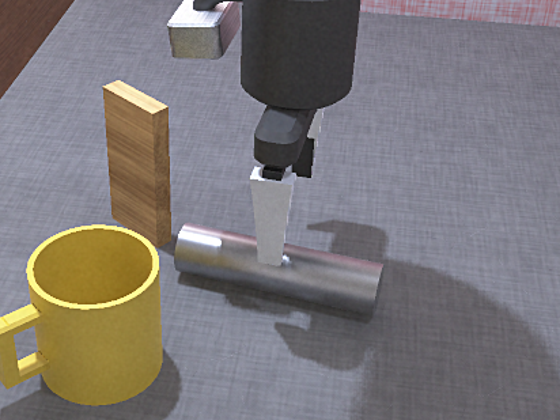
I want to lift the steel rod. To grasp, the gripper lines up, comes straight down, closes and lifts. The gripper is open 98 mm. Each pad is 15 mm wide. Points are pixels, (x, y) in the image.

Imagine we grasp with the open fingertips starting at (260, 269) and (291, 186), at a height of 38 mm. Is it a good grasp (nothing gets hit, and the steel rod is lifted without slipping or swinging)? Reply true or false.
false
